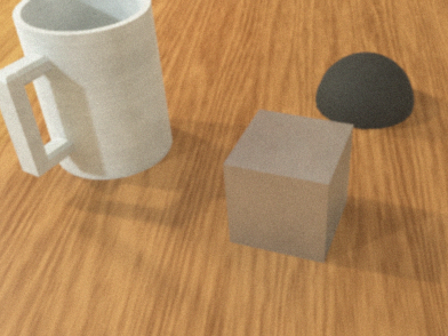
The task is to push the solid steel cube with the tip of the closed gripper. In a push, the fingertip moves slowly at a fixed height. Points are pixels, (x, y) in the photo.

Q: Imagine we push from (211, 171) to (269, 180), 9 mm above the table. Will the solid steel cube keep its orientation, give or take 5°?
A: No
